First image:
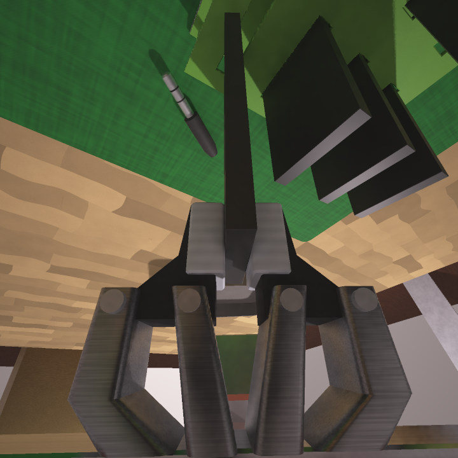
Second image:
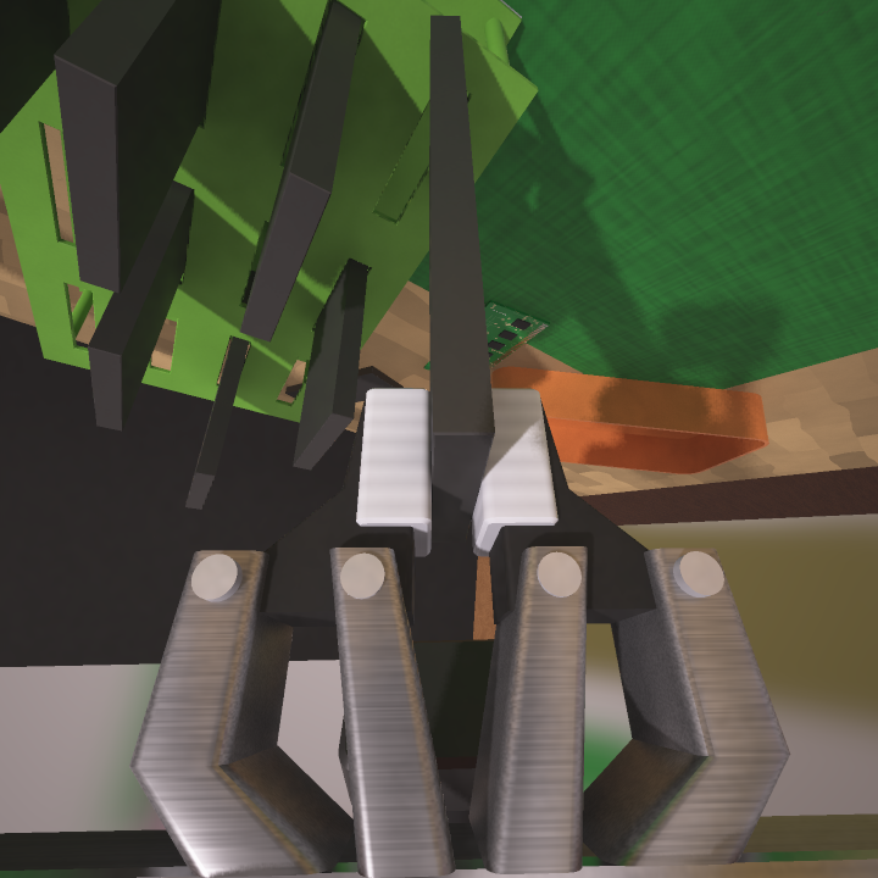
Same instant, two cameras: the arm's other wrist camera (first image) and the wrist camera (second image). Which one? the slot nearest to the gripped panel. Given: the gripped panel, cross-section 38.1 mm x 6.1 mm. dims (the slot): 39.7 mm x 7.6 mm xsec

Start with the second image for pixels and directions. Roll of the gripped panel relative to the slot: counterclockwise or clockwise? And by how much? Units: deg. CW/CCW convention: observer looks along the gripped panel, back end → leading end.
counterclockwise, 29°
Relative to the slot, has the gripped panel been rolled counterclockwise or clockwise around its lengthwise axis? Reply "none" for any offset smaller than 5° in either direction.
counterclockwise
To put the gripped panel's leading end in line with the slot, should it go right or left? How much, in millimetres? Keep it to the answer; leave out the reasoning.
left, 6.5 mm
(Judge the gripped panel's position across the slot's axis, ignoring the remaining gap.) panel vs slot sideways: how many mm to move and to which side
6.5 mm, left
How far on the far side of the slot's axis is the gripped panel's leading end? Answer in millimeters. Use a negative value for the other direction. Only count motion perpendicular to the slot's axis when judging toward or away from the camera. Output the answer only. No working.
-11.7
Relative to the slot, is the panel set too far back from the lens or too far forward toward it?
Too far forward toward the lens, 11.7 mm.
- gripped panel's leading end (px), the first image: (230, 64)
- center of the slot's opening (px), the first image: (246, 31)
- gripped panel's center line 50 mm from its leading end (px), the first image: (232, 139)
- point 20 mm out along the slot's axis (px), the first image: (248, 56)
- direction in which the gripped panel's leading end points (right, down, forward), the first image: [-0.01, -0.87, 0.49]
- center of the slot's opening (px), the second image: (416, 160)
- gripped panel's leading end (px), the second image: (442, 117)
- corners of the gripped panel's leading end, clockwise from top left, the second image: (430, 14), (460, 15), (451, 193), (429, 193)
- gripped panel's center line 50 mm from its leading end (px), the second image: (446, 260)
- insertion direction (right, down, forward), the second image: [-0.01, -0.87, 0.49]
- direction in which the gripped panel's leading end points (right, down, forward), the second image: [-0.01, -0.87, 0.49]
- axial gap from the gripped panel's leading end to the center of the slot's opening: 2.7 mm
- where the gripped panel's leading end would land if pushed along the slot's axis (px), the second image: (442, 111)
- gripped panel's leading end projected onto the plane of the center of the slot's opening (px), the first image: (230, 61)
